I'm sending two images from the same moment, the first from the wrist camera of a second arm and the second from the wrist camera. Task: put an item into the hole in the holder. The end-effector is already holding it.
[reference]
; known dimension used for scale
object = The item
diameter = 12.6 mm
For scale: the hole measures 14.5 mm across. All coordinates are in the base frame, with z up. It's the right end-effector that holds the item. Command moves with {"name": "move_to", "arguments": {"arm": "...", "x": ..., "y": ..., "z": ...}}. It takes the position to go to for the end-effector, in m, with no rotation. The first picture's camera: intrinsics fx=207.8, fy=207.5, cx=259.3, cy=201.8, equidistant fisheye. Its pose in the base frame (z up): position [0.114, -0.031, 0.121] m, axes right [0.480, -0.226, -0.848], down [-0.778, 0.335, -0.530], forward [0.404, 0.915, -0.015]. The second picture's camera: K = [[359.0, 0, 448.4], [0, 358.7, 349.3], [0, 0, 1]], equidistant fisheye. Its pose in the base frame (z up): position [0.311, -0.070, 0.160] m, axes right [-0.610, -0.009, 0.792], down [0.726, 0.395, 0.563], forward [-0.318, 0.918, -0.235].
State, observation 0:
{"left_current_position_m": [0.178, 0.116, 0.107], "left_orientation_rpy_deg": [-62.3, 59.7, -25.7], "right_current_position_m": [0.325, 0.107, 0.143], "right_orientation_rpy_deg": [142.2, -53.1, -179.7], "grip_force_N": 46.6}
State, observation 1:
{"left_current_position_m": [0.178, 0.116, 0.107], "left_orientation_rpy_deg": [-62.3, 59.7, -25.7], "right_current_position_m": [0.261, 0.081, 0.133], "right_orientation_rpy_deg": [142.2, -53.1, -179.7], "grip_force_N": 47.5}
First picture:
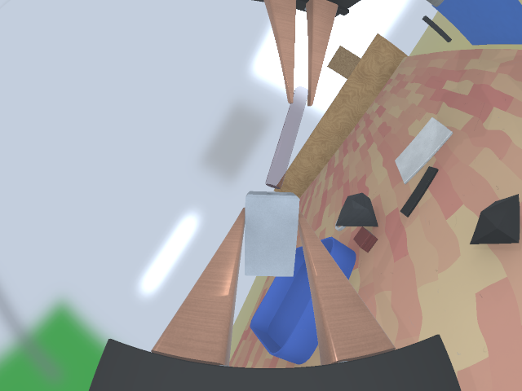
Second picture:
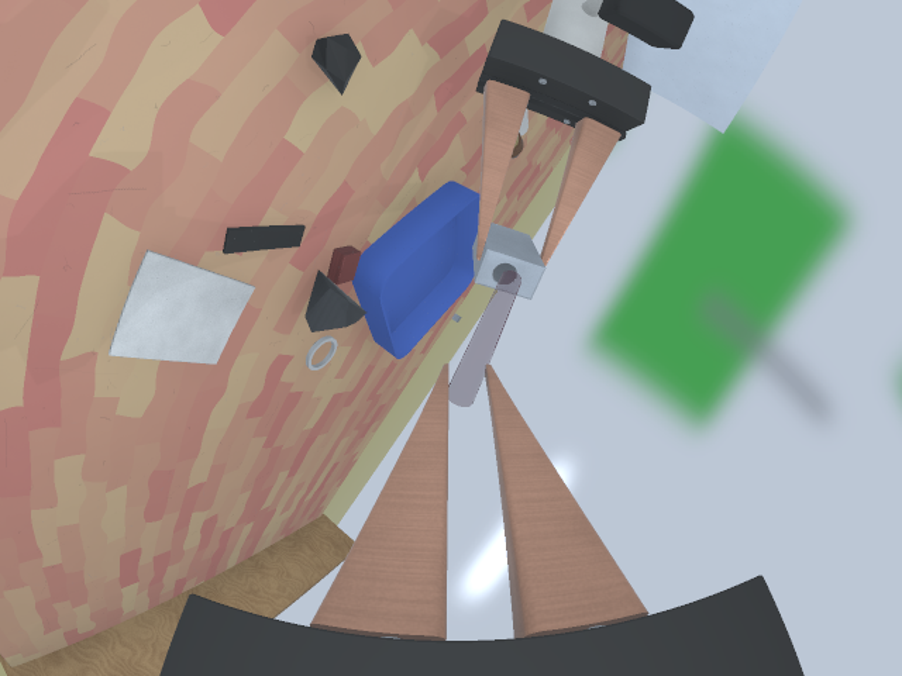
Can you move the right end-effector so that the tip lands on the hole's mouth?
{"name": "move_to", "arguments": {"arm": "right", "x": 0.259, "y": 0.084, "z": 0.127}}
